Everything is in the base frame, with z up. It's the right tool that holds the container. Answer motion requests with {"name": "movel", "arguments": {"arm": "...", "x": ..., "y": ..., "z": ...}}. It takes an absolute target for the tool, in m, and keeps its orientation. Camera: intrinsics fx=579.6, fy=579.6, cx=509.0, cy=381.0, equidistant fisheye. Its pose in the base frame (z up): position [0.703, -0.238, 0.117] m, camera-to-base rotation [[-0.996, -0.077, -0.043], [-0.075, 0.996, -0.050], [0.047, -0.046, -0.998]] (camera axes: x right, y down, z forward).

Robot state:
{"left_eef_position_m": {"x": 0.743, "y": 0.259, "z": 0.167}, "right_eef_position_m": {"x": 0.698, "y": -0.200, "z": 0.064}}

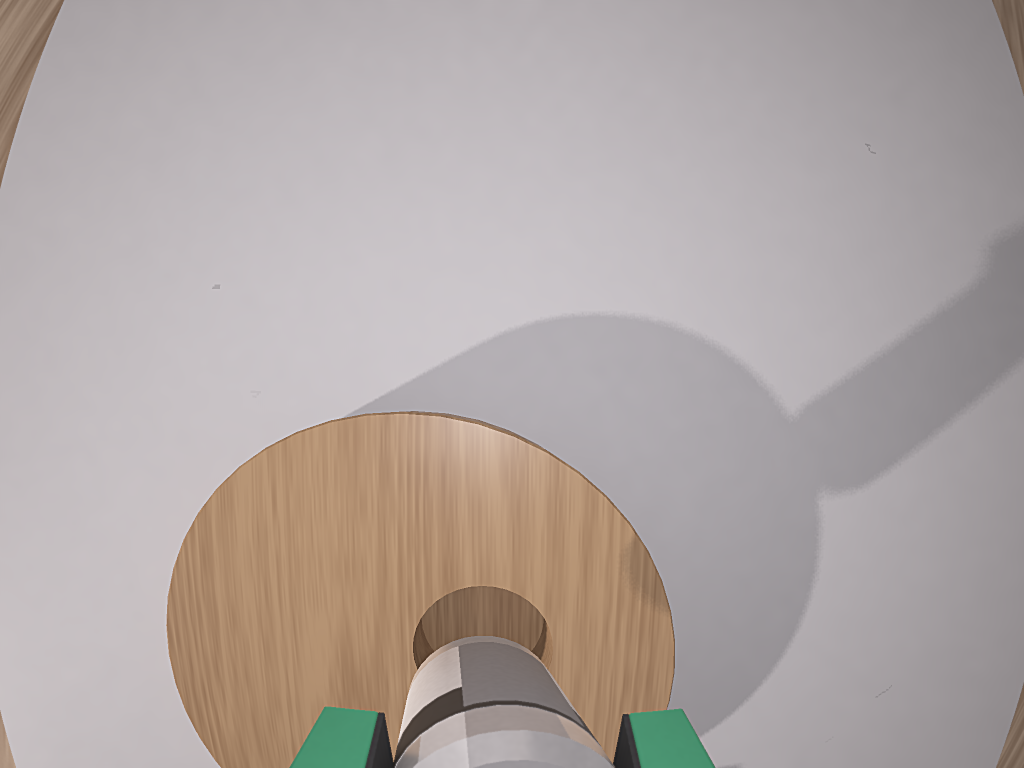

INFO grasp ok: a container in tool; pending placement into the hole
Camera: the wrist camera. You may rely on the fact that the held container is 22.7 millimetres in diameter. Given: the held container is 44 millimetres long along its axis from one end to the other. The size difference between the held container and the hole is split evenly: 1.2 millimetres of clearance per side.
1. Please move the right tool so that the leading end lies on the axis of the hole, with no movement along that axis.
{"name": "movel", "arguments": {"arm": "right", "x": 0.698, "y": -0.202, "z": 0.064}}
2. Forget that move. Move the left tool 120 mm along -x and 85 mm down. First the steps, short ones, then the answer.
Now at {"x": 0.743, "y": 0.259, "z": 0.167}
Move by {"x": -0.120, "y": 0.000, "z": -0.085}
x: 0.743 - 0.120 = 0.623
y: 0.259 + 0.000 = 0.259
z: 0.167 - 0.085 = 0.082
So: {"name": "movel", "arguments": {"arm": "left", "x": 0.623, "y": 0.259, "z": 0.082}}
